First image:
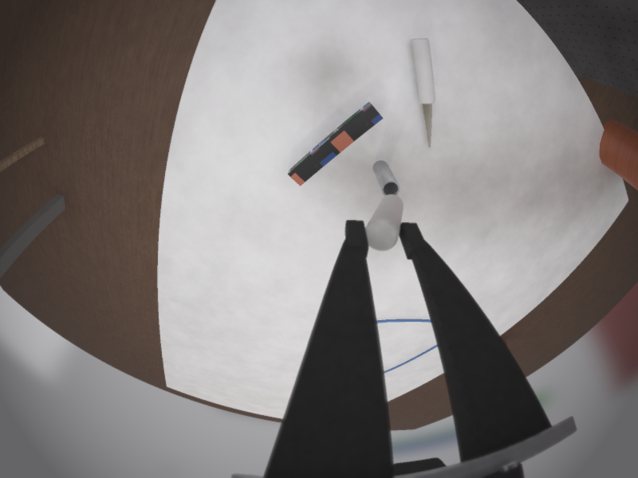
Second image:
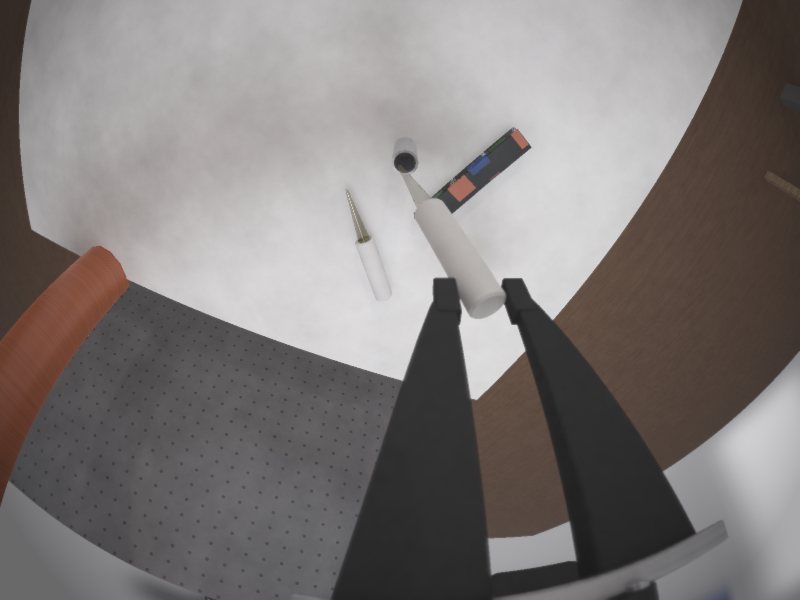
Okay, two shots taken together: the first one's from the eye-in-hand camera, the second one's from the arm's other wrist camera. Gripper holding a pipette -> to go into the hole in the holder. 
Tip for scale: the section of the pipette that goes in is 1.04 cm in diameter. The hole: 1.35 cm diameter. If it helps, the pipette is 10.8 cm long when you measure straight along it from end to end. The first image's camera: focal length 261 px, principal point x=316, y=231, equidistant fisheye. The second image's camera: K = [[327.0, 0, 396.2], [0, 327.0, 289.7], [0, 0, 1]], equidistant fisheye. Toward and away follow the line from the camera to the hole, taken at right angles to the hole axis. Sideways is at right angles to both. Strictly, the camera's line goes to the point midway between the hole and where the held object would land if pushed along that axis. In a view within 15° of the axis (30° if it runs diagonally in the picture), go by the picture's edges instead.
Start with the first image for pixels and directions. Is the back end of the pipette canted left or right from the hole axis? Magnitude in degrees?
Left, 8 degrees
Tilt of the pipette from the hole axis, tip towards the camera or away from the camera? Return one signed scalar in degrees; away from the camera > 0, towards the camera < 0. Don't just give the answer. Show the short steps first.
Tip at x=396, y=193
50 mm back along its center line: x=391, y=207
If it were straight, that would be at x=412, y=227
The difference has a component of 23.2 px towards the camera
At about 1.17 px/mm, that's 23.2 / 1.17 = 19.8 mm
Its back end leans asin(19.8 / 50) = 23° that way, so its tip points away from the camera
Answer: 23
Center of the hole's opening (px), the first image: x=390, y=189
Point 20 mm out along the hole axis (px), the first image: x=396, y=200
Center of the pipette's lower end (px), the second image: x=399, y=166
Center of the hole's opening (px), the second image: x=404, y=162
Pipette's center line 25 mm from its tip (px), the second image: x=414, y=188
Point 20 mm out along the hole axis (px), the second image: x=404, y=171
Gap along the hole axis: 7.9 mm
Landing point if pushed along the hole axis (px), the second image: x=399, y=163
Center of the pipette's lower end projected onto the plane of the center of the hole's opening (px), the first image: x=394, y=189
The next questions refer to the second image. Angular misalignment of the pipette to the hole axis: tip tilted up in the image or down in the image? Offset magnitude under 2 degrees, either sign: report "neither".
Up
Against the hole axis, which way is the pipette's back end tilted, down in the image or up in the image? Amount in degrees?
Down, 14 degrees
